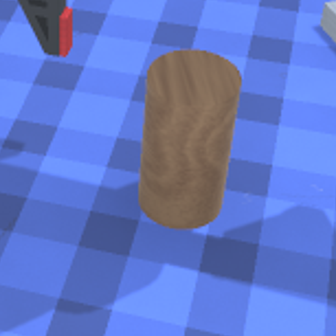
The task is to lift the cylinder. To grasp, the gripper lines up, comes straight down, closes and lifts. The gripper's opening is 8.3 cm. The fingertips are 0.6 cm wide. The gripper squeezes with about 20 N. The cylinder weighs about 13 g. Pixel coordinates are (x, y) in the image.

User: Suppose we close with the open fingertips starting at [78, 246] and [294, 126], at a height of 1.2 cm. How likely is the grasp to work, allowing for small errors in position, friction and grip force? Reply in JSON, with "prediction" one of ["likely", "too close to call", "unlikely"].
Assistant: {"prediction": "likely"}
